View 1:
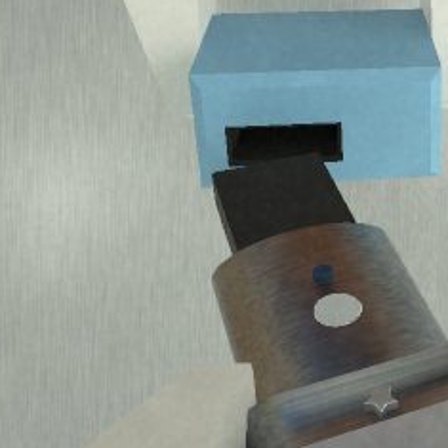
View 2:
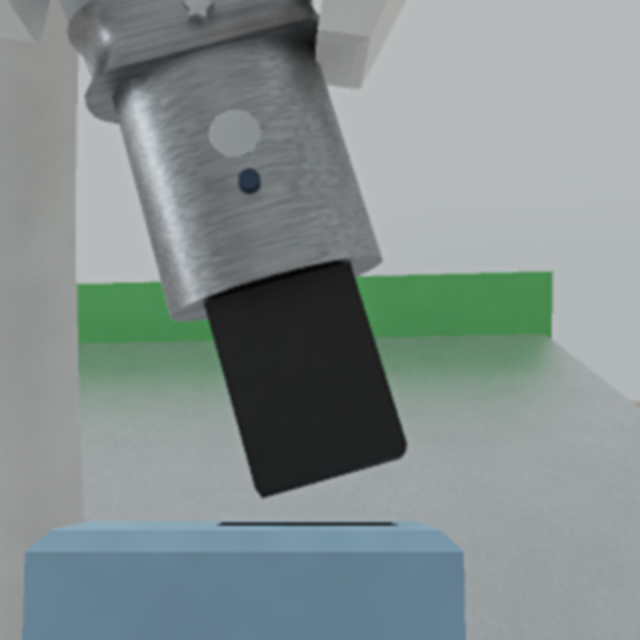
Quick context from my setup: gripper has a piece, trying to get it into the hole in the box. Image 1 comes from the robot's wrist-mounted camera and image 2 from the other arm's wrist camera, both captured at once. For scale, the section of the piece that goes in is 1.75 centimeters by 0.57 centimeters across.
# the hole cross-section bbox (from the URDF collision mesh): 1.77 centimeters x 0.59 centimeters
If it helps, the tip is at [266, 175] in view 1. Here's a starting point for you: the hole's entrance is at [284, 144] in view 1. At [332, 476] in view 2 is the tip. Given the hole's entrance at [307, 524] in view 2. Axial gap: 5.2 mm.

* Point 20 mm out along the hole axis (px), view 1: [279, 203]
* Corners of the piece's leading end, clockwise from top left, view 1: [213, 172], [315, 152], [316, 179], [217, 199]
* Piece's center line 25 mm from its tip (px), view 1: [306, 268]
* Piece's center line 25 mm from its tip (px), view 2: [272, 272]
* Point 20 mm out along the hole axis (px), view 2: [306, 341]
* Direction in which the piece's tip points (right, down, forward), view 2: [0.28, 0.94, -0.21]
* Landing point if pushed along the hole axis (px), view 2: [333, 522]
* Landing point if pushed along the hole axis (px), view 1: [268, 161]
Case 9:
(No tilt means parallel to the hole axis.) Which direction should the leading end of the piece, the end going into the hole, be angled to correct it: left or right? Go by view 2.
left
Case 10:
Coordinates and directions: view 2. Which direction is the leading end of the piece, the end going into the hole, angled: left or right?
right
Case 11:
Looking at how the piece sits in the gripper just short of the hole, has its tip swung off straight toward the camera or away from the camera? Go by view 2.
Its tip has swung 6° toward the camera.
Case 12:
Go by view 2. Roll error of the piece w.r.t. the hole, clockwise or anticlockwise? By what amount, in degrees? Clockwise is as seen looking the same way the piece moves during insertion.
1 deg anticlockwise
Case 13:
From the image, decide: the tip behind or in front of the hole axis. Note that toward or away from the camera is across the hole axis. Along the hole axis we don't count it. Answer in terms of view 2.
Behind
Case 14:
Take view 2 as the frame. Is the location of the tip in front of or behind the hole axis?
Behind
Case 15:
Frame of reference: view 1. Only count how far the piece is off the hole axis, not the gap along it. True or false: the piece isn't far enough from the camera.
False
